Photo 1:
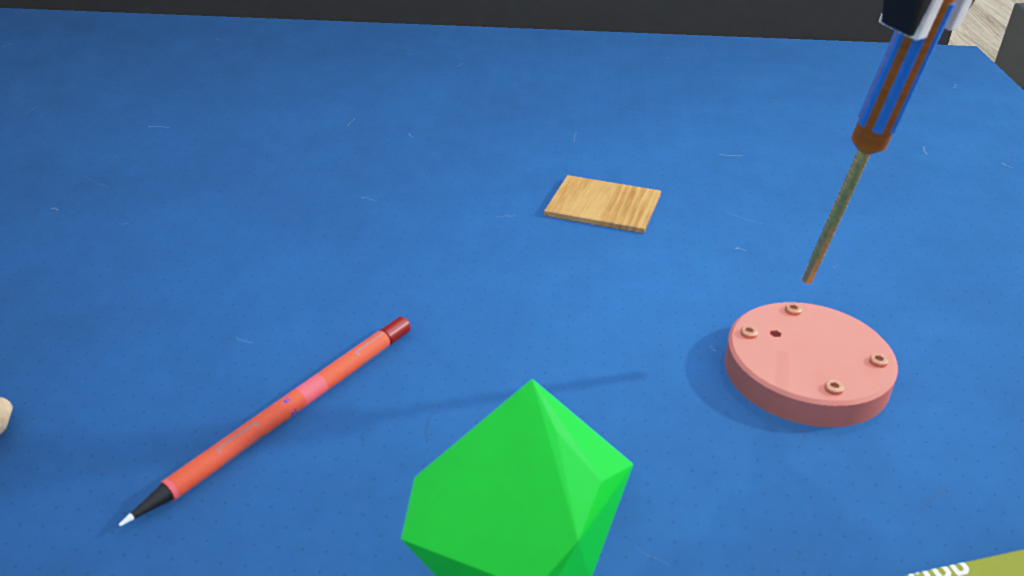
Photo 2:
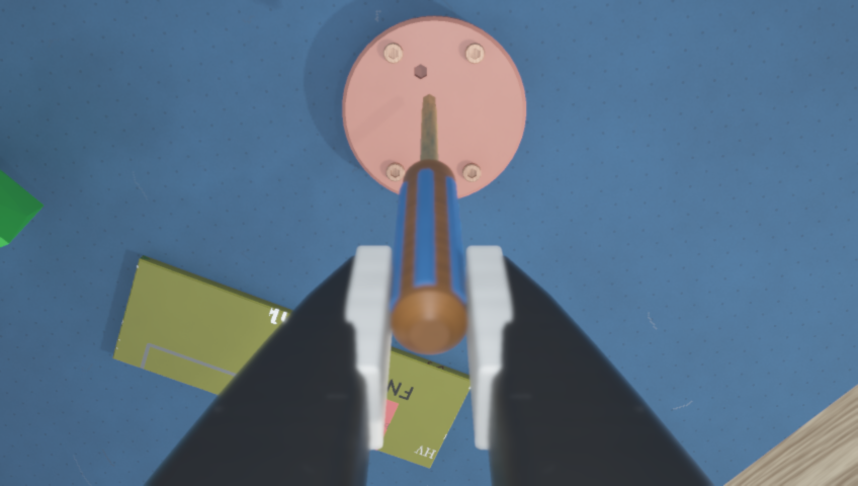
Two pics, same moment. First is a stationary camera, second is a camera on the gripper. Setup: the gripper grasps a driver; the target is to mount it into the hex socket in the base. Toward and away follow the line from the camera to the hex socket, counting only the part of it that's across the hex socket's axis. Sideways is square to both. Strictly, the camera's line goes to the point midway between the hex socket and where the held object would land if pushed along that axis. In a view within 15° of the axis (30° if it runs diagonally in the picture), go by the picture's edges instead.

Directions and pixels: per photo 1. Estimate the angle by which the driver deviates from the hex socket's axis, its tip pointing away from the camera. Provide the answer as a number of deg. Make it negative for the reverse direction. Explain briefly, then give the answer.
If it were straight, the driver would be seen about 58° from end-on
It's seen about 55° from end-on
Its tail end leans 58 - 55 = 3° towards the camera, so its tip points away from the camera
So: 3

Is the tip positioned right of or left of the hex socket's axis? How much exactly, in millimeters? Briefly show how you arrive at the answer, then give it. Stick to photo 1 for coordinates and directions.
Tip at x=806, y=281, hex socket at x=775, y=333
Gap along the axis ≈ 28.0 mm
Pushed straight in, it lands at x=792, y=337
Its miss has a component of 17.3 px right
Scale that way ≈ 2.56 px/mm
Offset = 17.3 / 2.56 = 6.8 mm
So: 6.8 mm right

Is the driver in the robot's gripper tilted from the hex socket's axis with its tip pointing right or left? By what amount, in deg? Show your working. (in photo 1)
Tip at x=806, y=281
50 mm back along its center line: x=854, y=173
If it were straight, that would be at x=835, y=165
The difference has a component of 20.6 px right
At about 2.99 px/mm, that's 20.6 / 2.99 = 6.9 mm
Its tail end leans asin(6.9 / 50) = 8° that way, so its tip points left
So: 8° left

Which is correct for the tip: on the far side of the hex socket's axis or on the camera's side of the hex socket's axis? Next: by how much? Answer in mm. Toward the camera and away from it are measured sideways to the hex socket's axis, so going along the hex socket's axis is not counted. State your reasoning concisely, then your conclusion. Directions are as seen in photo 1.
Tip at x=806, y=281, hex socket at x=775, y=333
Gap along the axis ≈ 28.0 mm
Pushed straight in, it lands at x=792, y=337
Its miss has a component of 0.0 px towards the camera
Scale that way ≈ 1.41 px/mm
Offset = 0.0 / 1.41 = 0.0 mm
So: 0.0 mm

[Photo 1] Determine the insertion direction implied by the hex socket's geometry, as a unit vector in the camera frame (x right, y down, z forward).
[-0.01, 0.82, 0.57]

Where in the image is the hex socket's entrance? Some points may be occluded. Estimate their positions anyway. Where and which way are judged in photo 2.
x=420, y=71

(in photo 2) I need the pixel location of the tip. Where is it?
x=429, y=100

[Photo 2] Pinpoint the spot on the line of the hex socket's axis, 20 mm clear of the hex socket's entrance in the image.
x=418, y=78

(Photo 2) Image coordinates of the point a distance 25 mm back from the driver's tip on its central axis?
x=429, y=127

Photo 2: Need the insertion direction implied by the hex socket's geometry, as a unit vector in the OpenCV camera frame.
[0.02, -0.35, 0.94]

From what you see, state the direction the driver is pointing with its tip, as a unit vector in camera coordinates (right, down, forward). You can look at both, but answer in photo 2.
[0.00, -0.49, 0.87]

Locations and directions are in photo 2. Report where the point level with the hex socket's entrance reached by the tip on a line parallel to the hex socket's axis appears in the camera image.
x=430, y=88

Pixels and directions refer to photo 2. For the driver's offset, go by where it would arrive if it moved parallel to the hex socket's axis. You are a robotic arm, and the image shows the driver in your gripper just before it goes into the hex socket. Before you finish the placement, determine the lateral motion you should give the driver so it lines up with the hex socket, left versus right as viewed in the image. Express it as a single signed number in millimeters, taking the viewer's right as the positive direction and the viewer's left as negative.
-3.6 mm

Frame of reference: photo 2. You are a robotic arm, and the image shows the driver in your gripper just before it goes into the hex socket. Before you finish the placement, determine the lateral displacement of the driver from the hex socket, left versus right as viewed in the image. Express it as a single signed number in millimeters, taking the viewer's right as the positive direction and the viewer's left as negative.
+3.6 mm

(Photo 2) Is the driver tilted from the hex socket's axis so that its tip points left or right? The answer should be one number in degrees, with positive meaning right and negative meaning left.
-1
